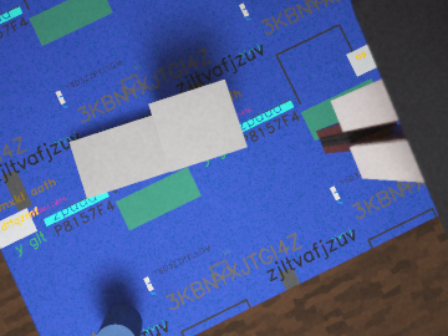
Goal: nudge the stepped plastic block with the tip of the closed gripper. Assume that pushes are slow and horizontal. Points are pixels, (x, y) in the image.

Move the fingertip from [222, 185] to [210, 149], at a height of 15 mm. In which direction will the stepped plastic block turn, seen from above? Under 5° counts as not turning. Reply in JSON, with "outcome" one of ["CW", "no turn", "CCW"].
{"outcome": "CCW"}
